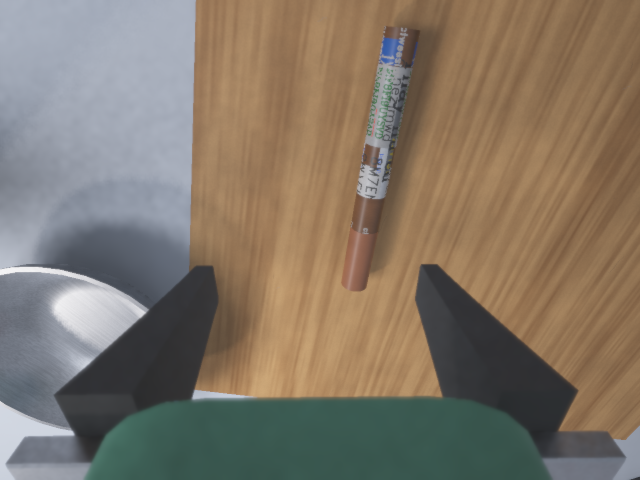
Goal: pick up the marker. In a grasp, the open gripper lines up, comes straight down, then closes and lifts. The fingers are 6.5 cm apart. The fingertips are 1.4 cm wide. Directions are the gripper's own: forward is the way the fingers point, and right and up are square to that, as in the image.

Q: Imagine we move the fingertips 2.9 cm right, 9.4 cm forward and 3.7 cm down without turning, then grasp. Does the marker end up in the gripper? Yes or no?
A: Yes

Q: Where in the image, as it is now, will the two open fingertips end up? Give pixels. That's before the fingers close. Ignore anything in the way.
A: [311, 239] and [421, 238]

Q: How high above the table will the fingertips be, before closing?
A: 0.6 cm

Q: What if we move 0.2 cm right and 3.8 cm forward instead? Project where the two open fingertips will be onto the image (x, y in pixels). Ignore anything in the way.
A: [242, 227] and [400, 226]

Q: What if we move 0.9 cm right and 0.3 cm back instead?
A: [240, 289] and [447, 287]
